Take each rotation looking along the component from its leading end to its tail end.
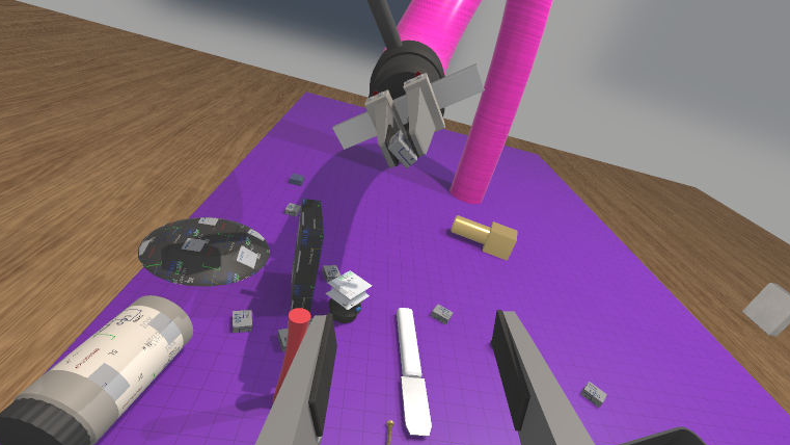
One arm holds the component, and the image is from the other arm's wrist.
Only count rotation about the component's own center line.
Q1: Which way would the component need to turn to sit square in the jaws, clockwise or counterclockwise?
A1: Clockwise

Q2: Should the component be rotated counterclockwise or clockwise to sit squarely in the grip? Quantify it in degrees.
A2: Clockwise, 18°
